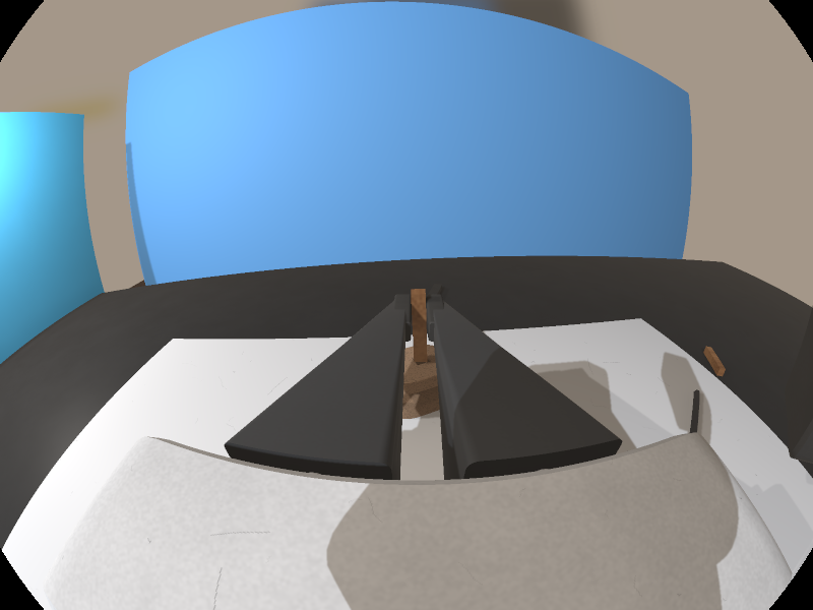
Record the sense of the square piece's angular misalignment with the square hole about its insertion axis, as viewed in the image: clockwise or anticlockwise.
clockwise
